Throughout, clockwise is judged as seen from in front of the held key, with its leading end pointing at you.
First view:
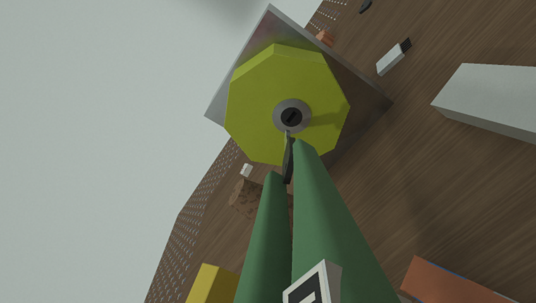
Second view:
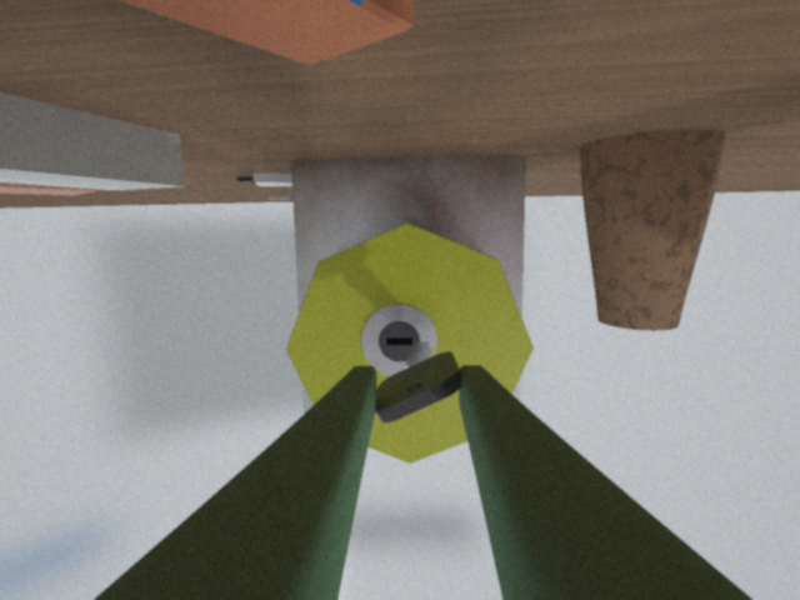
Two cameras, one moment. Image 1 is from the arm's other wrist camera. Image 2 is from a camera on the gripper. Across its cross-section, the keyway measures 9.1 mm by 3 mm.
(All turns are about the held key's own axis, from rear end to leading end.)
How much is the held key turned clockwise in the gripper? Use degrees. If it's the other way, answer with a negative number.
25
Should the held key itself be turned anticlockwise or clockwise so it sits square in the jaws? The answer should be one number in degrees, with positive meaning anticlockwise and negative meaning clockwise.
25
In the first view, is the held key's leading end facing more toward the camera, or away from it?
away
